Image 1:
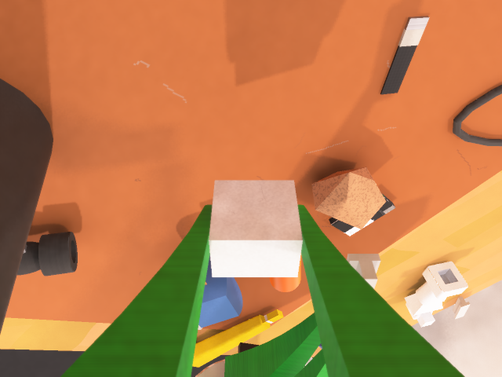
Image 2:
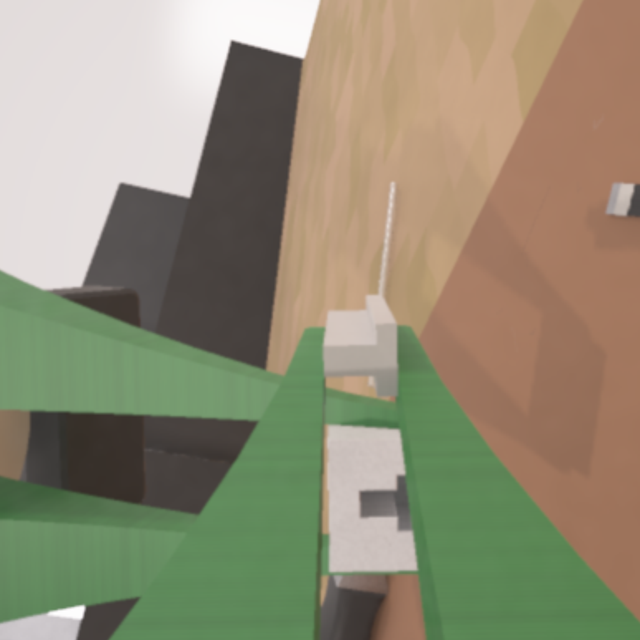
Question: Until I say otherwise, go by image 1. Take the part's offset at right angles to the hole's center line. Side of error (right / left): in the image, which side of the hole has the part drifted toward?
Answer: Right
